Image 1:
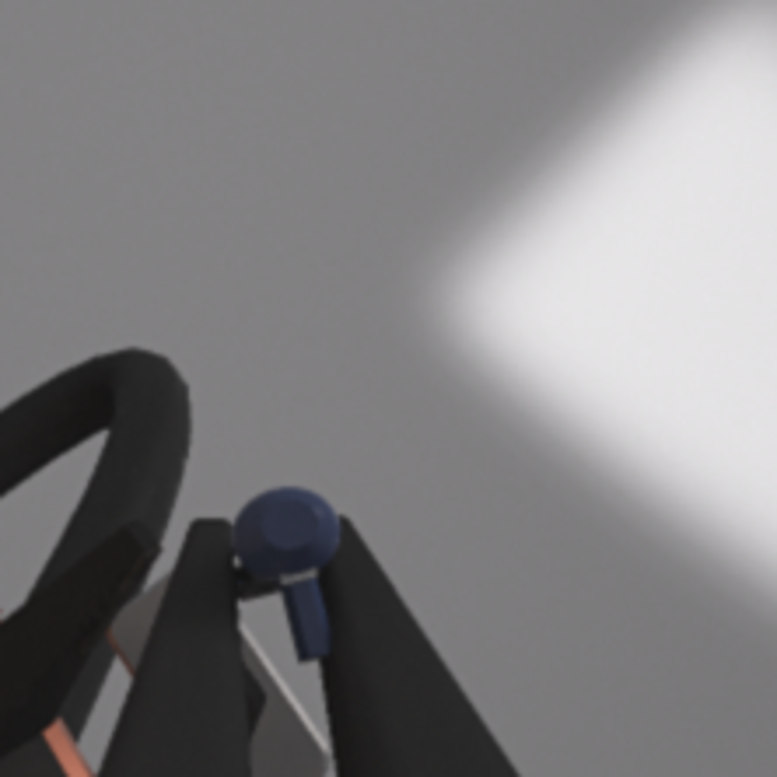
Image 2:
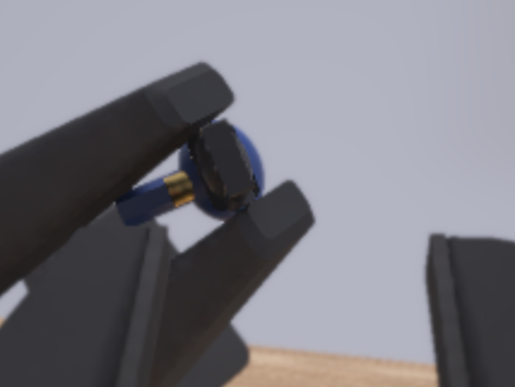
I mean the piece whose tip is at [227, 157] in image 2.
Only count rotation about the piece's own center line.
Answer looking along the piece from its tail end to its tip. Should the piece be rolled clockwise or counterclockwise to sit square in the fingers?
clockwise
